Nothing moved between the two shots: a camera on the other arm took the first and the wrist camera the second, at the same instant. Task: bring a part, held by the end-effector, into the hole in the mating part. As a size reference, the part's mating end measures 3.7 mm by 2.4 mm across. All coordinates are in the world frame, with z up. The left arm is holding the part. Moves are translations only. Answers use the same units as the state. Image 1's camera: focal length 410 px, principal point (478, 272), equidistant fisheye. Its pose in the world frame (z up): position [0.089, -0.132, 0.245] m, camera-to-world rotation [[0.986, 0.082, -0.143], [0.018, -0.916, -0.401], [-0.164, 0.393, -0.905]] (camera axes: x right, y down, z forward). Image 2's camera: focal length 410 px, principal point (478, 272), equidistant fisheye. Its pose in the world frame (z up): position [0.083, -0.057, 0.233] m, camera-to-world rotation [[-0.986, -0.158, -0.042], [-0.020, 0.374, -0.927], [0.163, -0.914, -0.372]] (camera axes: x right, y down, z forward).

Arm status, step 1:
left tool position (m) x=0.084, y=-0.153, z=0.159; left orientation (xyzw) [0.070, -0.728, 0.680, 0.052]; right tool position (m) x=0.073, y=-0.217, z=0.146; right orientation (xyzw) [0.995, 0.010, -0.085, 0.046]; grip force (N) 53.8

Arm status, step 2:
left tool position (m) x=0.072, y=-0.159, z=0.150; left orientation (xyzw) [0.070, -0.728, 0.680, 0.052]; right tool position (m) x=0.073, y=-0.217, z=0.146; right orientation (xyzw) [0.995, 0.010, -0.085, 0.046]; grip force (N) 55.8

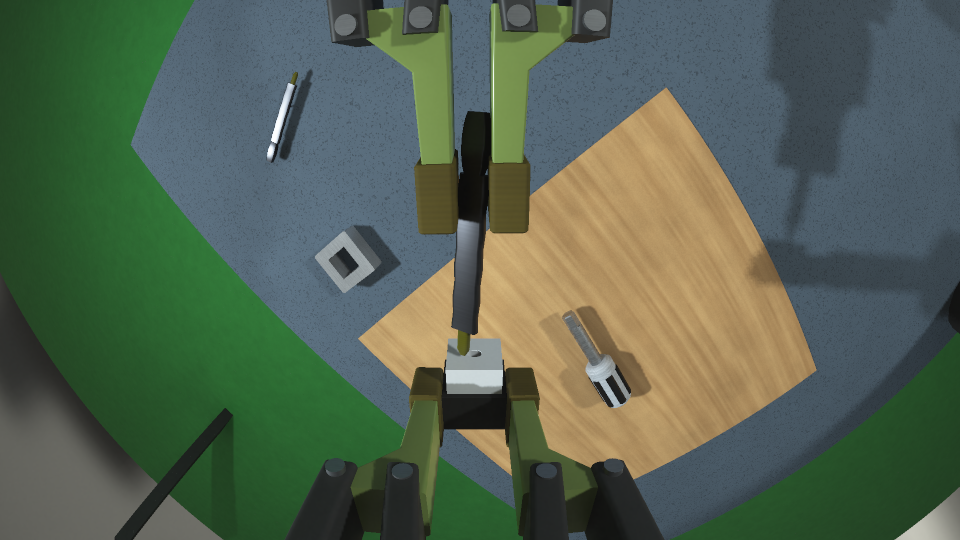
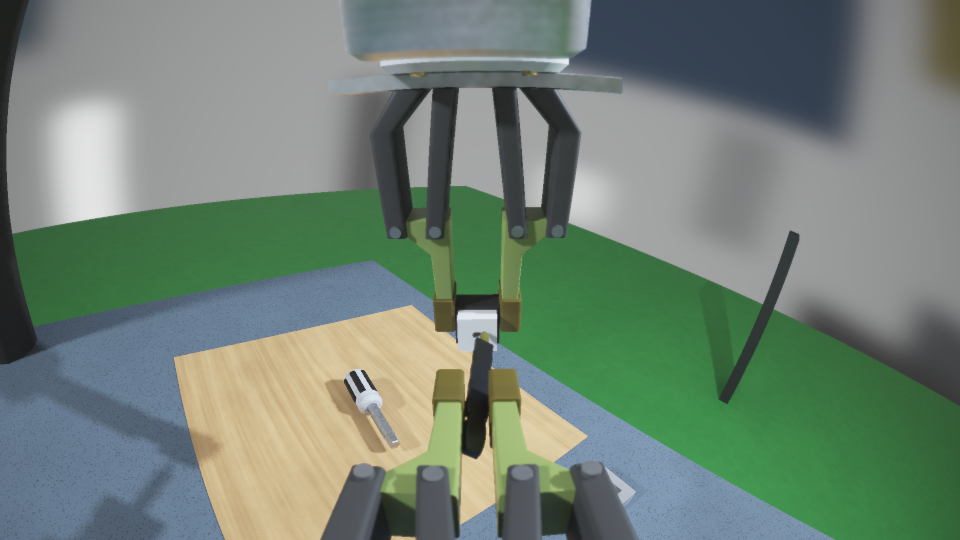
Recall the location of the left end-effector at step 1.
x=0.084, y=-0.153, z=0.159
